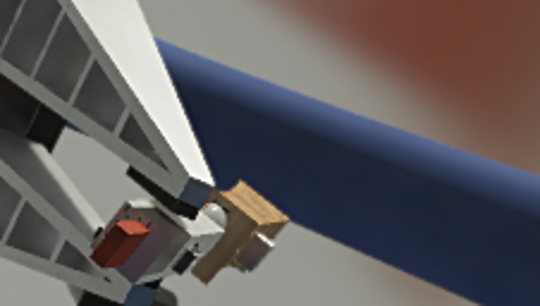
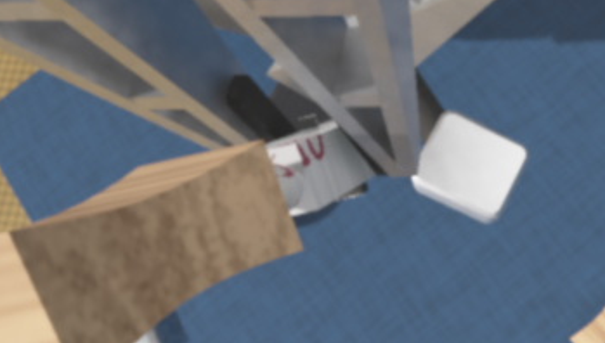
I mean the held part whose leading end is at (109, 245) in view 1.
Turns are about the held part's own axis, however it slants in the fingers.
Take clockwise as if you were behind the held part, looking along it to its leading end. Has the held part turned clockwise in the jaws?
no
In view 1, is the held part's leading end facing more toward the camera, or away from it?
toward
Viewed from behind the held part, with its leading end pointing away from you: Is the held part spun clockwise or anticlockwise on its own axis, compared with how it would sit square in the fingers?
anticlockwise
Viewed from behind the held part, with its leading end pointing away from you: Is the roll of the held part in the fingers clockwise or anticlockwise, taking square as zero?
anticlockwise
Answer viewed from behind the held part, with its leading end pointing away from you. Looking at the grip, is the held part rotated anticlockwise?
yes
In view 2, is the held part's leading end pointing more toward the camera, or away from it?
away
